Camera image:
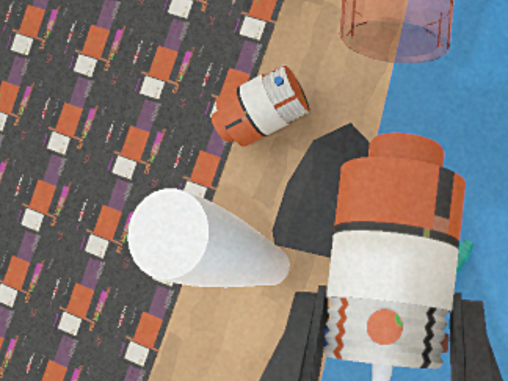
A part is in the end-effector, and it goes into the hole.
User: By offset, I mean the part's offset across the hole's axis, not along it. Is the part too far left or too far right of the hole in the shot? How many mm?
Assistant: Right, 4.6 mm
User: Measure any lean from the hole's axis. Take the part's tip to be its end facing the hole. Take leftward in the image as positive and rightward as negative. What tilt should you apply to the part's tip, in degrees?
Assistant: 2°
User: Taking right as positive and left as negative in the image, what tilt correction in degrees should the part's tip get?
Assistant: -2°
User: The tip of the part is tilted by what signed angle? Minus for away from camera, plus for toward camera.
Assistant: -6°
